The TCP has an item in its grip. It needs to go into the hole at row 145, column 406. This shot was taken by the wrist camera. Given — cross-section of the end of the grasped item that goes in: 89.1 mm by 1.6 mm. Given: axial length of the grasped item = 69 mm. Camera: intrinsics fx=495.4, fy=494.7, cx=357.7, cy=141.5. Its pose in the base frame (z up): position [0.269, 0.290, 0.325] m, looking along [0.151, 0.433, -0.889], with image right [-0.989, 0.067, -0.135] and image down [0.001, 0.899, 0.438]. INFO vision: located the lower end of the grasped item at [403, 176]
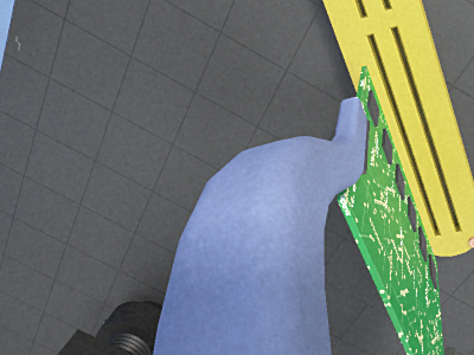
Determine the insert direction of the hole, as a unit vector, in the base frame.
[0.00, 0.00, -1.00]

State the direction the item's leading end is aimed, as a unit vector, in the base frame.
[0.05, -0.09, -0.99]

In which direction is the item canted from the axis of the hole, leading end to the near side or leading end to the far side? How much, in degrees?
Near side, 5 deg

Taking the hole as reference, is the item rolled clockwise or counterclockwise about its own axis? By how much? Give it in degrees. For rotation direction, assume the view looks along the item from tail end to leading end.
Clockwise, 1 deg

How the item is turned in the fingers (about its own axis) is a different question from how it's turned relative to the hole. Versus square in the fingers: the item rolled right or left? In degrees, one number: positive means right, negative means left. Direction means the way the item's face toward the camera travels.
0

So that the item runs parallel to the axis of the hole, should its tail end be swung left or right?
Left

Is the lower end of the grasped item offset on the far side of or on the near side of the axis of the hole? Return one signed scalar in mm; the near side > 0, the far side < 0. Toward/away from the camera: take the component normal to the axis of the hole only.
-4

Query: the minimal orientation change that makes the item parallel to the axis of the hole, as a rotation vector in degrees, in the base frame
[5, 3, 0]
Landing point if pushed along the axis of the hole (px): [406, 153]
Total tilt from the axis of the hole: 6 deg
